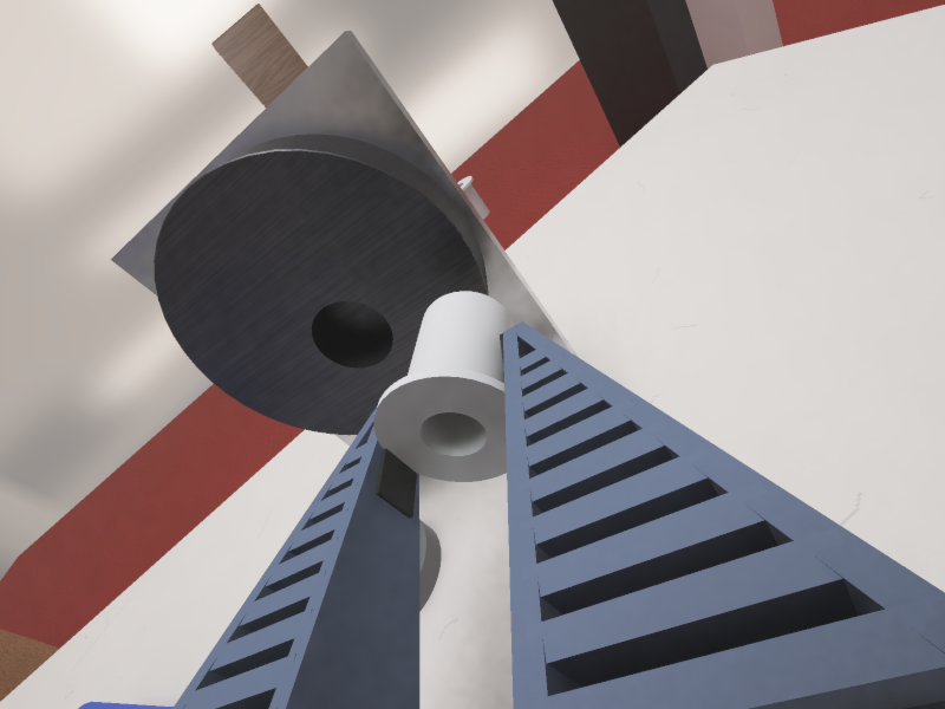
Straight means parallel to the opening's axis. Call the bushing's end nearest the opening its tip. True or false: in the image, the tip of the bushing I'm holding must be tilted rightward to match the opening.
False

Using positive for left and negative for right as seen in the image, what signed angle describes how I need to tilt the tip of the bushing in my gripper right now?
4°

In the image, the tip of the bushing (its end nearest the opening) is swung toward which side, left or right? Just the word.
right

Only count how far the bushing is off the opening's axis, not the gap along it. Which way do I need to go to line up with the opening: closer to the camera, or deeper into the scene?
Deeper into the scene.

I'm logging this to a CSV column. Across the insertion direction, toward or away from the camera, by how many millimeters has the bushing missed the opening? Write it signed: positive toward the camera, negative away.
23.4

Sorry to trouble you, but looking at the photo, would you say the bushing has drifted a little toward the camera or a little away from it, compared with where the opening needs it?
toward

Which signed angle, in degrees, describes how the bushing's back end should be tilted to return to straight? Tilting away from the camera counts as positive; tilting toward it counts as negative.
-5°

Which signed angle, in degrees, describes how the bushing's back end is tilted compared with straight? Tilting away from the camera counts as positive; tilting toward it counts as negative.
+5°

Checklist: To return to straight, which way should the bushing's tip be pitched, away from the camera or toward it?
The tip should be pitched 5° away from the camera.

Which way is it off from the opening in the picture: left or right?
Right
